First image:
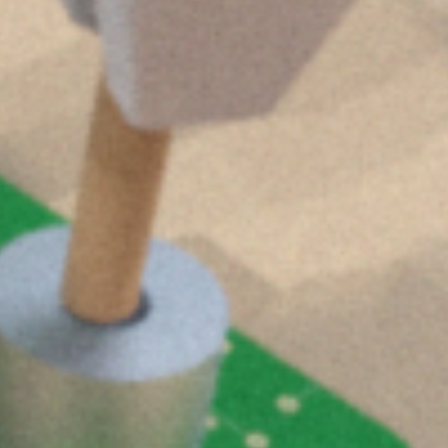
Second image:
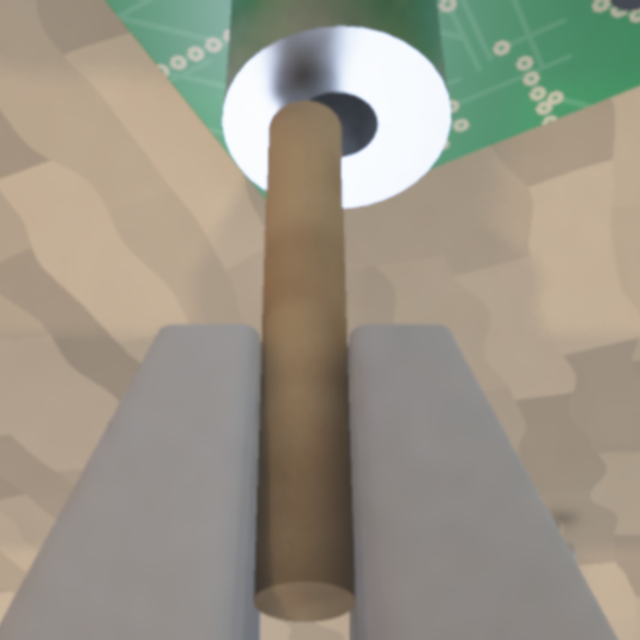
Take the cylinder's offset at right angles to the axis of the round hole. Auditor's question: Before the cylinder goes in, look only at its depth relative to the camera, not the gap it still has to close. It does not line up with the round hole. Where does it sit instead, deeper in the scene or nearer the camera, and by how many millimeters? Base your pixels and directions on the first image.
Nearer the camera, 2.8 mm

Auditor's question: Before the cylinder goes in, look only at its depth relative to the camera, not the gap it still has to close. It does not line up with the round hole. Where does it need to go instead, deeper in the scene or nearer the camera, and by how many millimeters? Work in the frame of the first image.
Deeper in the scene, 2.8 mm
